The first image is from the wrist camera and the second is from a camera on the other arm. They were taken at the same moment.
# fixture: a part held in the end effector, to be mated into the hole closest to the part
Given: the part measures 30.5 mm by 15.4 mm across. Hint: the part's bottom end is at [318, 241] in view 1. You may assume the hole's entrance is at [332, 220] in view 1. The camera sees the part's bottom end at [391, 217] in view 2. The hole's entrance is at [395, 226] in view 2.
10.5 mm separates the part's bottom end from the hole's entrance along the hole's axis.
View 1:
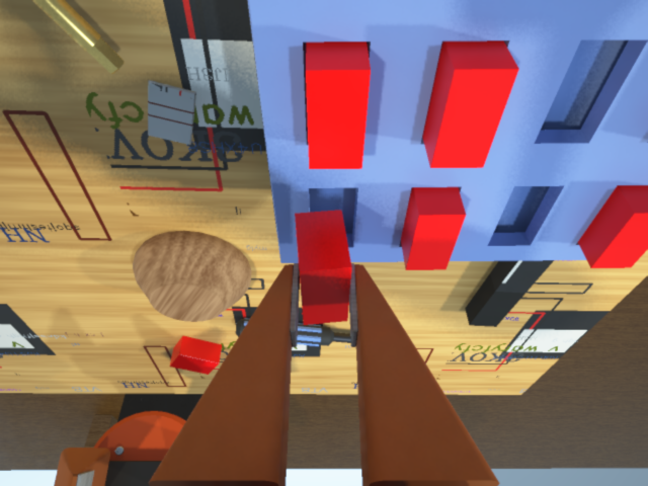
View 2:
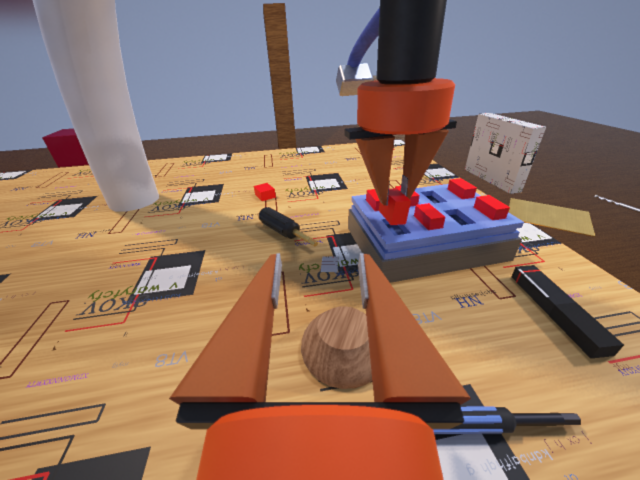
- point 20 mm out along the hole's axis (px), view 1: [334, 263]
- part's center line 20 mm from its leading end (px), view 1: [324, 288]
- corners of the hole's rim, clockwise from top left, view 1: [308, 188], [358, 187], [353, 247], [310, 247]
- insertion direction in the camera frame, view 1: [-0.01, -0.77, 0.64]
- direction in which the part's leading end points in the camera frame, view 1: [-0.10, -0.76, 0.65]
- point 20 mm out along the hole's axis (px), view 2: [397, 208]
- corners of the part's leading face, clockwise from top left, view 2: [378, 210], [392, 210], [405, 224], [390, 225]
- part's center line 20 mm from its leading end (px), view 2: [395, 198]
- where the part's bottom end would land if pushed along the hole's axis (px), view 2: [390, 226]
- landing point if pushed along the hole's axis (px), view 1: [318, 219]
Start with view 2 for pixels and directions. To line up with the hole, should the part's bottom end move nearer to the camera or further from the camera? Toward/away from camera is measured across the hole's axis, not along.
further
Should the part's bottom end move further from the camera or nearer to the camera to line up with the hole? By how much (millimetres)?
further, 2.1 mm
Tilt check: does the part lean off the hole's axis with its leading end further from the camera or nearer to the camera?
nearer
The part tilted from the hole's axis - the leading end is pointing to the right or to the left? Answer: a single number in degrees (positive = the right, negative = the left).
-4
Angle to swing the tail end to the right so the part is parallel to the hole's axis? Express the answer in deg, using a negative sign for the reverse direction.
-4
